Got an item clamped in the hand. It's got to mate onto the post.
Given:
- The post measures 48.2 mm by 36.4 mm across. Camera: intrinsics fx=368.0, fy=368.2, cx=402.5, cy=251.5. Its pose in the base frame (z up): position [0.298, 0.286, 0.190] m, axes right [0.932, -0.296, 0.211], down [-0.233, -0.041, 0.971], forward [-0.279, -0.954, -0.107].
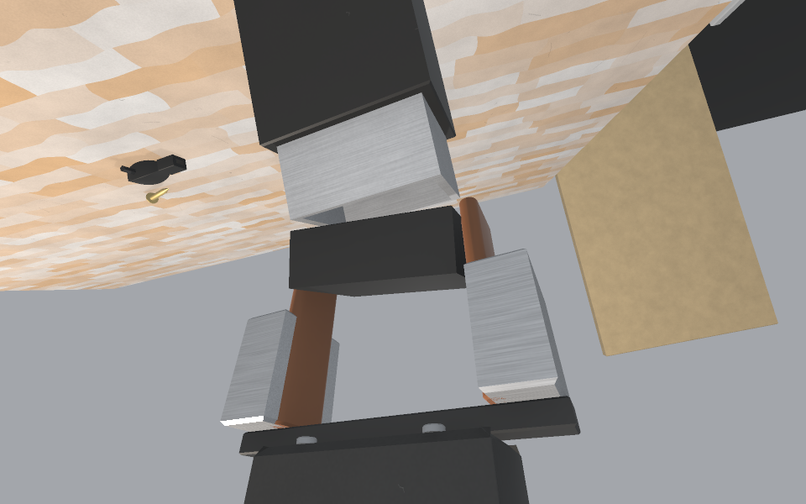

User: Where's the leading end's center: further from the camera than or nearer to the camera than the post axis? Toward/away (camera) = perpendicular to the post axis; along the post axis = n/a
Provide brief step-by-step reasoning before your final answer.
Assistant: Leading end at (391, 234), post at (382, 208)
Gap along the axis ≈ 8.2 mm
Pushed straight on, it lands at (386, 211)
Its miss has a component of 4.3 px further from the camera
Scale that way ≈ 0.66 px/mm
Offset = 4.3 / 0.66 = 6.5 mm
Answer: further
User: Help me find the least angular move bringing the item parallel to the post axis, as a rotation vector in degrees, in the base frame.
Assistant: [8, 8, 0]
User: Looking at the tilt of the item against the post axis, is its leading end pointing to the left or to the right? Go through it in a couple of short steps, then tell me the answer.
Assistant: Leading end at (391, 234)
10 mm back along its center line: (392, 262)
If it were straight, that would be at (397, 261)
The difference has a component of 4.9 px to the left
At about 2.88 px/mm, that's 4.9 / 2.88 = 1.7 mm
Its rear end leans asin(1.7 / 10) = 10° that way, so its leading end points to the right
Answer: right
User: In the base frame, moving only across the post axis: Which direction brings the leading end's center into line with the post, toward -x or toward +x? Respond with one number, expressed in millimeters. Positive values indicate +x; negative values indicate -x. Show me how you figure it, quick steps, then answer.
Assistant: Move to the right ≈ -1.2 mm, along [0.95, -0.30, 0.00]
Move further from the camera ≈ -6.5 mm, along [-0.30, -0.95, 0.00]
x: -1.2 × 0.95 + -6.5 × -0.3 = 0.8 mm
Answer: 0.8
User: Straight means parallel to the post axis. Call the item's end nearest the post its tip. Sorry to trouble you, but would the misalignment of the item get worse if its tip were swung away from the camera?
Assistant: Yes
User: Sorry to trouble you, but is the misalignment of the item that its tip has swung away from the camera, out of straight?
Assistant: Yes
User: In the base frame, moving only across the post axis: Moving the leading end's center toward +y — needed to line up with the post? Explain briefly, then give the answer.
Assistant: Move to the right ≈ -1.2 mm, along [0.95, -0.30, 0.00]
Move further from the camera ≈ -6.5 mm, along [-0.30, -0.95, 0.00]
y: -1.2 × -0.3 + -6.5 × -0.95 = 6.5 mm
Answer: yes
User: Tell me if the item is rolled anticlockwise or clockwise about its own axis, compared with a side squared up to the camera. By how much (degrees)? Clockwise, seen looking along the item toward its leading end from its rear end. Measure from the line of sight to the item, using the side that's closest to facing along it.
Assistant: 23° anticlockwise
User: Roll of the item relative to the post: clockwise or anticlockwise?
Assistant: anticlockwise
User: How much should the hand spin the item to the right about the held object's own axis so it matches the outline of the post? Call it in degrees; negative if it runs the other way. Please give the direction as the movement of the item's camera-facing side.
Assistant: 3
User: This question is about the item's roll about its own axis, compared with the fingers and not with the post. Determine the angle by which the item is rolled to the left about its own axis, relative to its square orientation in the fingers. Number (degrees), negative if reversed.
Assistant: -2
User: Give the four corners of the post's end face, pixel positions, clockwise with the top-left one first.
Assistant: (290, 219), (440, 174), (460, 198), (343, 231)
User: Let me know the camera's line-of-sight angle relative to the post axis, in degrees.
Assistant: 77
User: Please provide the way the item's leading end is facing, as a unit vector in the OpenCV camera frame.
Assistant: [-0.04, -0.98, 0.20]
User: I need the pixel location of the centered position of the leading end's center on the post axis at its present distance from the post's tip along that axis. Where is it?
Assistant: (387, 231)
